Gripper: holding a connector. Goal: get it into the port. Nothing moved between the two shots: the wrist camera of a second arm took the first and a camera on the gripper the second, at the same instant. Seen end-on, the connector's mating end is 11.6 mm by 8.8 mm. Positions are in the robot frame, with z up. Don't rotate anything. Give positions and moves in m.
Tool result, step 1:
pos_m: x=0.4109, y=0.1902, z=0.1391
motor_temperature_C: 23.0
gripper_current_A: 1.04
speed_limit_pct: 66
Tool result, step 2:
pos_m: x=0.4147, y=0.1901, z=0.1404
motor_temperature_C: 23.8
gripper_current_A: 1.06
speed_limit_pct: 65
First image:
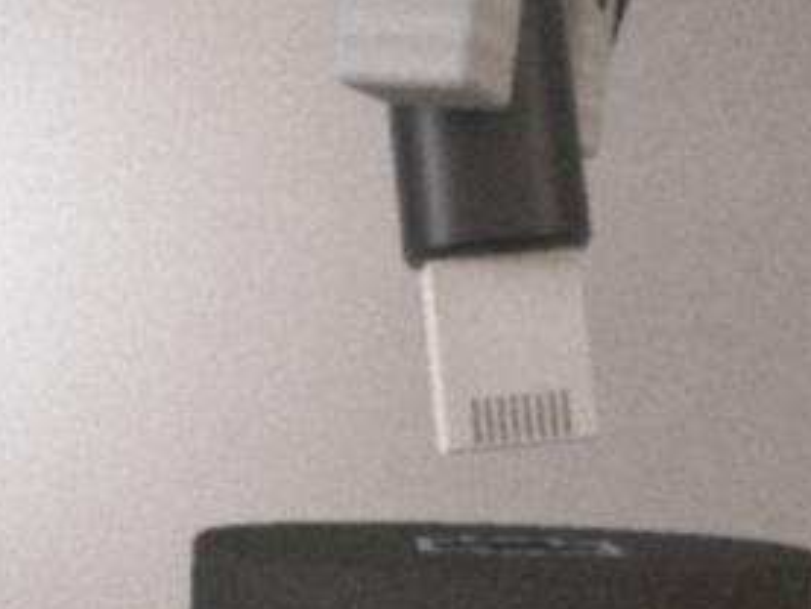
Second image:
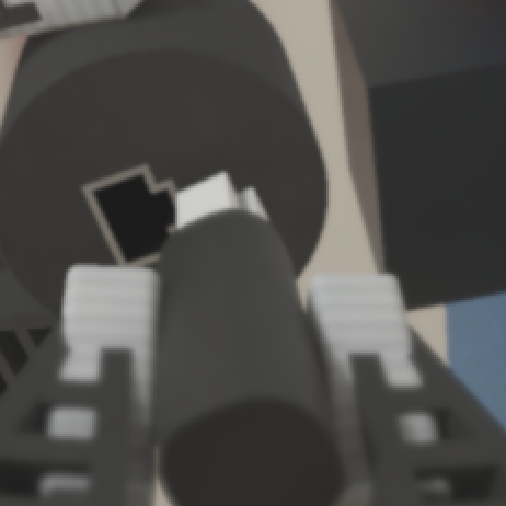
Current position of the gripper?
x=0.4147, y=0.1901, z=0.1404
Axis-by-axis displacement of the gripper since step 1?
x=0.0038, y=-0.0001, z=0.0013
